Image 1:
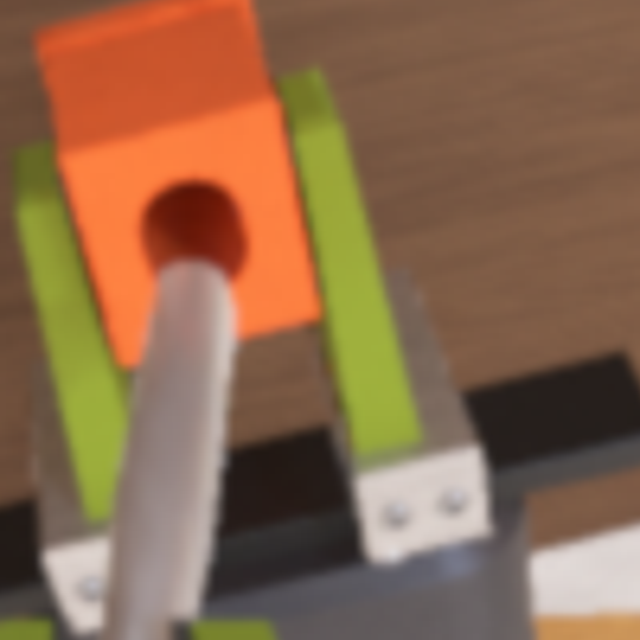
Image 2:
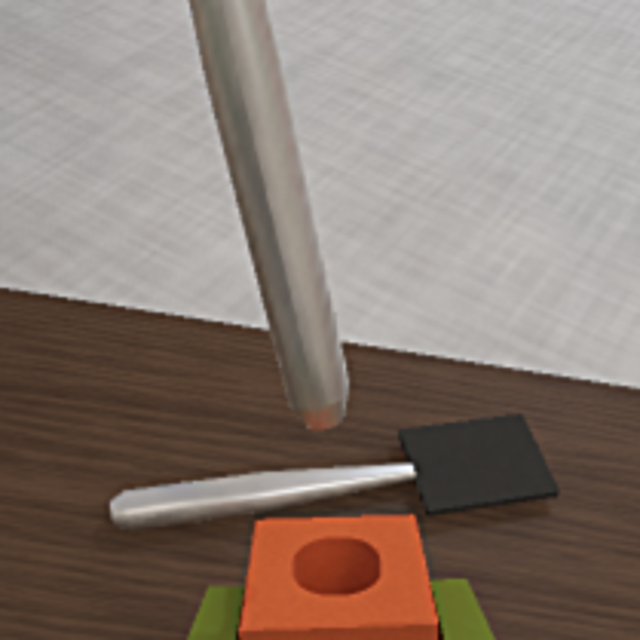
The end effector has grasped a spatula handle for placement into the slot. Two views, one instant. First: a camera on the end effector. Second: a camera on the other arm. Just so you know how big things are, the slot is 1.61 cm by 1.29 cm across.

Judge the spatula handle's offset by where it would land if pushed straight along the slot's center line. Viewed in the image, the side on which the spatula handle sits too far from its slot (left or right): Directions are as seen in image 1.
Left
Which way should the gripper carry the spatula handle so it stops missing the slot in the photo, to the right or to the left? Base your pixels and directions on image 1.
It should carry it to the right.
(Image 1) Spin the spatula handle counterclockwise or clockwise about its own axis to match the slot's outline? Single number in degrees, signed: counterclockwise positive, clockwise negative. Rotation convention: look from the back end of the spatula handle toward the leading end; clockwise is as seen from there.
1.8
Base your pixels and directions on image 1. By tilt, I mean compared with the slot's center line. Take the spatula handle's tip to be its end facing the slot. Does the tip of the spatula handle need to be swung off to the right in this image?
No.
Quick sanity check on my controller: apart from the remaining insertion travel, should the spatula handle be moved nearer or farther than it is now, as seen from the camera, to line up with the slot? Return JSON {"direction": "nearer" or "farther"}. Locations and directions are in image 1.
{"direction": "farther"}
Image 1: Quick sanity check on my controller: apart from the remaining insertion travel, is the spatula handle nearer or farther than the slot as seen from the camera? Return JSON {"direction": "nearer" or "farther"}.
{"direction": "nearer"}
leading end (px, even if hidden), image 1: (196, 289)
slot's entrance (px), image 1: (194, 240)
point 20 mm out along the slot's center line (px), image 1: (212, 316)
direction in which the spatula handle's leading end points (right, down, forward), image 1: [0.11, -0.63, 0.77]
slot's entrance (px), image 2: (336, 564)
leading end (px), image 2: (325, 419)
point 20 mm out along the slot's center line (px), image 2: (332, 437)
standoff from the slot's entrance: 21 mm
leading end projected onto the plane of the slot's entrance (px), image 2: (330, 550)
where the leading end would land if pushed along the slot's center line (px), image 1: (179, 211)
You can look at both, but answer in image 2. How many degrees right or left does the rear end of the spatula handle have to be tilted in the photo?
10.4° right.
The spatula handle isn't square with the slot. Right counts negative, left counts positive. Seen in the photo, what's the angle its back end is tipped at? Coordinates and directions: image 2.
10.4°
